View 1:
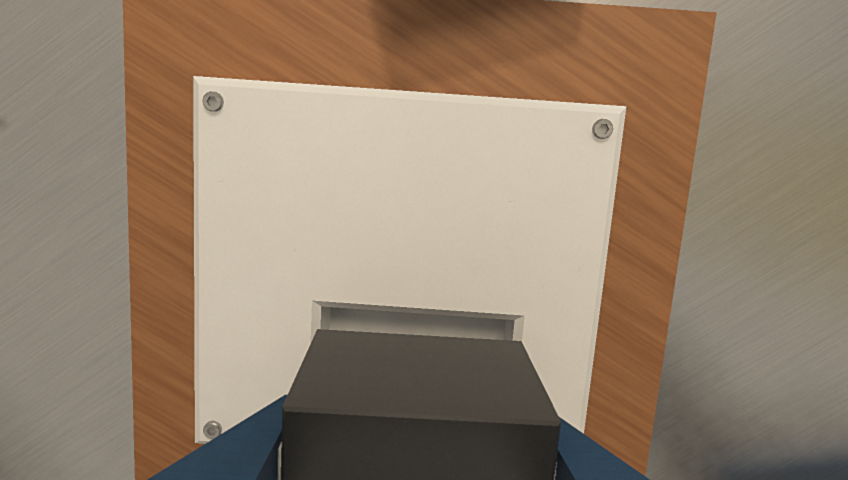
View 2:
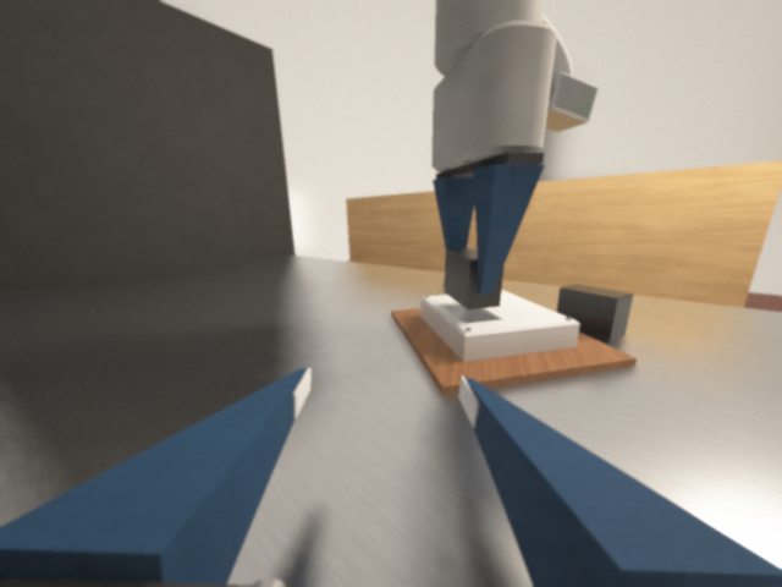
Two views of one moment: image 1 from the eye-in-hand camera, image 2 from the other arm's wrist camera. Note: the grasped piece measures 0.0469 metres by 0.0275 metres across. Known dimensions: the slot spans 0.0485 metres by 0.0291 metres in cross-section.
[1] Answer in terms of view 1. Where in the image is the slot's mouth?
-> (413, 371)
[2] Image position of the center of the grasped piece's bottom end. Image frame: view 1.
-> (415, 389)
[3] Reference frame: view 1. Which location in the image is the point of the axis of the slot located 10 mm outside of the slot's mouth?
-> (412, 388)
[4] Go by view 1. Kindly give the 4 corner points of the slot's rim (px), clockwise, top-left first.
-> (319, 308), (515, 322), (504, 431), (315, 417)
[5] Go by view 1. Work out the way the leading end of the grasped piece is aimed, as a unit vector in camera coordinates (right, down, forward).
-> [-0.02, -0.19, 0.98]
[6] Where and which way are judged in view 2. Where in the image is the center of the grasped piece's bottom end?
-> (469, 299)
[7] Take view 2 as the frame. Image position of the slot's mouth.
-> (468, 311)
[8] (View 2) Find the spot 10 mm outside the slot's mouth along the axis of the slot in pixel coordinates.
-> (469, 299)
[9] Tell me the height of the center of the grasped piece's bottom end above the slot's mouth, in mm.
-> 10.7 mm
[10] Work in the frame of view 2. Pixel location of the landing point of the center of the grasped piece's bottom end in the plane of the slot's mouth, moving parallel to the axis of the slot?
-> (469, 311)
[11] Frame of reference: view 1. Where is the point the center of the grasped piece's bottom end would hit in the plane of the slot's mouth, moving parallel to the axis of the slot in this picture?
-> (417, 371)
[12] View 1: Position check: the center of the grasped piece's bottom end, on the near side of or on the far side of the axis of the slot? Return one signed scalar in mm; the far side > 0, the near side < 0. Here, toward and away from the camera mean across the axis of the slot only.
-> 0.0
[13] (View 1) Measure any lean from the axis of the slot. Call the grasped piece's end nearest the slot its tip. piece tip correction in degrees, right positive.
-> 2
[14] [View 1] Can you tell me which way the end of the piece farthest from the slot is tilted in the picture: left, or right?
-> Right
